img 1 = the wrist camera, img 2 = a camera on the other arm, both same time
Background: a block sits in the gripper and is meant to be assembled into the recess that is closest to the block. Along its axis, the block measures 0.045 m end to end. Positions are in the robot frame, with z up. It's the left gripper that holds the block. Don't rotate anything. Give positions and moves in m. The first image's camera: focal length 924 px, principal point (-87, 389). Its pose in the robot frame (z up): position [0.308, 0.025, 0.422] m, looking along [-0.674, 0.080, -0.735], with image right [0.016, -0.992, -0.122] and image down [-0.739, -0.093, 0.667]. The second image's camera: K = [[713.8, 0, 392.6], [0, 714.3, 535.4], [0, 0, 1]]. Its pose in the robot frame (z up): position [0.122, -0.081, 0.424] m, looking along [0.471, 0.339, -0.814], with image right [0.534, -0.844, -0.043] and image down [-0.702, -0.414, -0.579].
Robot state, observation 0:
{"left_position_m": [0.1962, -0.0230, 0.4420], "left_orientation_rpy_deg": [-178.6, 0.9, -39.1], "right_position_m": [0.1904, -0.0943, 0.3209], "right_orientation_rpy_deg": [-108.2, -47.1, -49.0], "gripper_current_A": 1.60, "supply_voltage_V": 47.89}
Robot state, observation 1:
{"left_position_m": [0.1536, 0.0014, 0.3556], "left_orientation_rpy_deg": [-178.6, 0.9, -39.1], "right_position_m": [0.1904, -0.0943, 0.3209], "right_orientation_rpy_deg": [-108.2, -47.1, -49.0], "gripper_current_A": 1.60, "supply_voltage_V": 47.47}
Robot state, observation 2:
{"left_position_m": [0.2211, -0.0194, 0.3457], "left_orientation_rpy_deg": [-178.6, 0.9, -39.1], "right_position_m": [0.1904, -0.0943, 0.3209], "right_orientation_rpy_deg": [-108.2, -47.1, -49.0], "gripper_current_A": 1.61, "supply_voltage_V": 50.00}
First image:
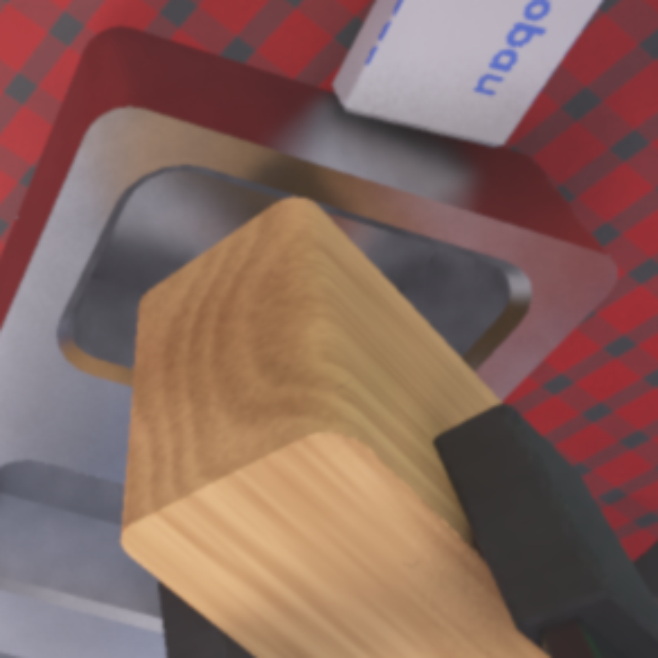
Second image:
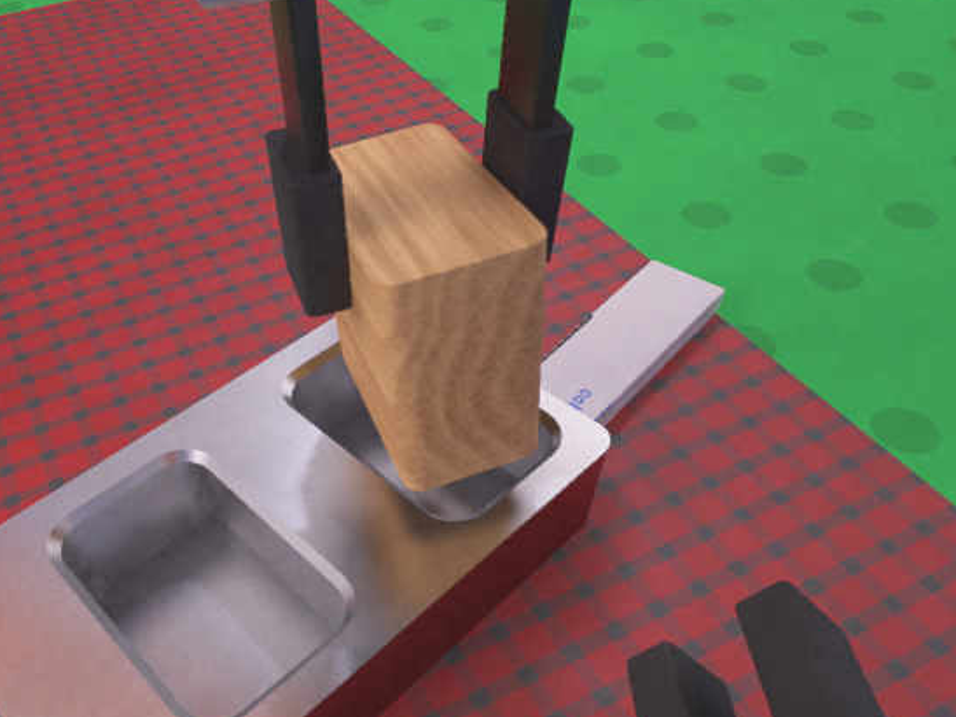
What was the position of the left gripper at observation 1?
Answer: [0.1536, 0.0014, 0.3556]
